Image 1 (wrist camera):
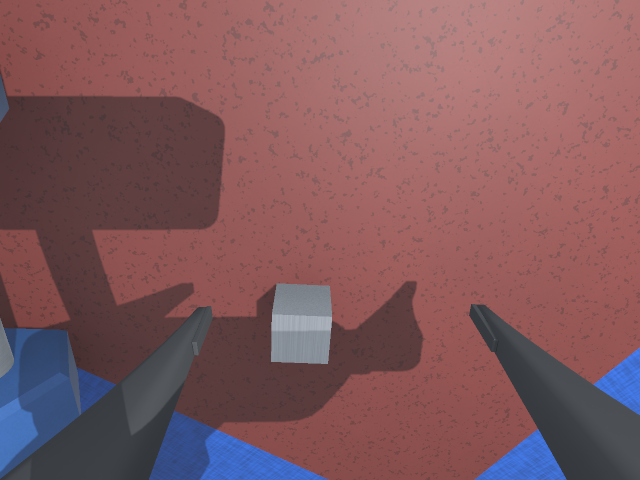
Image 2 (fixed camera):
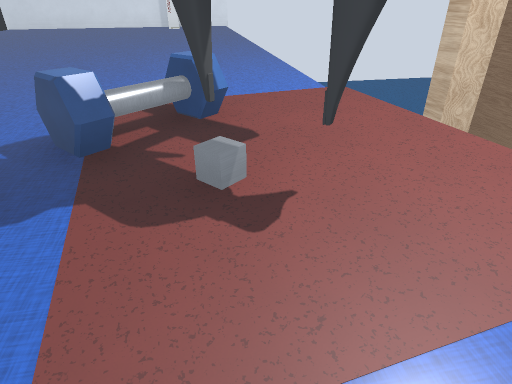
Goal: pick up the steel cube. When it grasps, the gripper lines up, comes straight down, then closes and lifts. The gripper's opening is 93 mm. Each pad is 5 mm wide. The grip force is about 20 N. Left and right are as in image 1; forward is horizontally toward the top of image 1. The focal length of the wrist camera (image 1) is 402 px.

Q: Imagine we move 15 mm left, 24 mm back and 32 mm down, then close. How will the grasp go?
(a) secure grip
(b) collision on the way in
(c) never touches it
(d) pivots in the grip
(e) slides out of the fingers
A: a

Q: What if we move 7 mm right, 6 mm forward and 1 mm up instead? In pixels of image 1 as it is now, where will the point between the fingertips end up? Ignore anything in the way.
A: [362, 298]

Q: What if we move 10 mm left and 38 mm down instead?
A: [313, 261]

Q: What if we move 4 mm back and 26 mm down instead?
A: [337, 283]

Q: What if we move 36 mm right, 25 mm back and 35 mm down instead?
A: [413, 311]

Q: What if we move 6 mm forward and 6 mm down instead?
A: [341, 287]

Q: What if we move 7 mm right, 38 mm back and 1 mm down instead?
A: [356, 388]

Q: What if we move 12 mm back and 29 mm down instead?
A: [336, 296]
